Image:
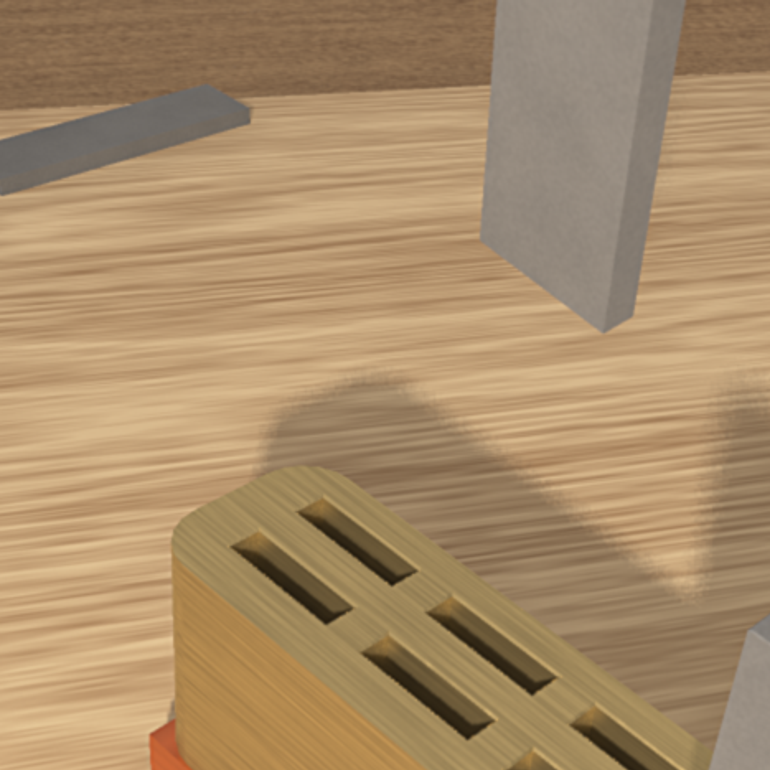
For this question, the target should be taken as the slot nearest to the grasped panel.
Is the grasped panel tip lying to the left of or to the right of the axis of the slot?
right
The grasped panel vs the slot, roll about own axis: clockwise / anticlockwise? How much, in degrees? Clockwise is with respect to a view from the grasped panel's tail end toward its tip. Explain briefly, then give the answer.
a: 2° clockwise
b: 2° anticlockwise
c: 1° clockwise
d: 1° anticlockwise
Across its tip, its midline runs from (494, 233) to (618, 326)
Matched to the slot, that would run from (492, 235) to (620, 324)
So it's rolled about 2° clockwise
Answer: a
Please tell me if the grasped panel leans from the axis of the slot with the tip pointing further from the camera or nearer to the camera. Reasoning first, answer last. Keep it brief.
If it were straight, the grasped panel would be seen about 58° from end-on
It's seen about 50° from end-on
Its tail end leans 58 - 50 = 8° nearer to the camera, so its tip points further from the camera
Answer: further
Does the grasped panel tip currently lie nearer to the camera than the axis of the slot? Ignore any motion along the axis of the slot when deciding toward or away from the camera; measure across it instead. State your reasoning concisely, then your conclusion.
Tip at (555, 278), slot at (491, 642)
Gap along the axis ≈ 80.0 mm
Pushed straight in, it lands at (497, 664)
Its miss has a component of 20.2 px nearer to the camera
Scale that way ≈ 4.0 px/mm
Offset = 20.2 / 4.0 = 5.0 mm
Answer: yes
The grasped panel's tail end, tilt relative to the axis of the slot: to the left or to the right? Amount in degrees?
1° left
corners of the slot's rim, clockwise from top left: (425, 610), (452, 594), (558, 675), (532, 693)
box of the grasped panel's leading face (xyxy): [479, 225, 633, 335]
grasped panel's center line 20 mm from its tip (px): (568, 166)
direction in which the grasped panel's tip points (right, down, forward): [-0.11, 0.67, 0.73]
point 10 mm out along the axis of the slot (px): (497, 602)
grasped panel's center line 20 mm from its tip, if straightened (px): (573, 156)
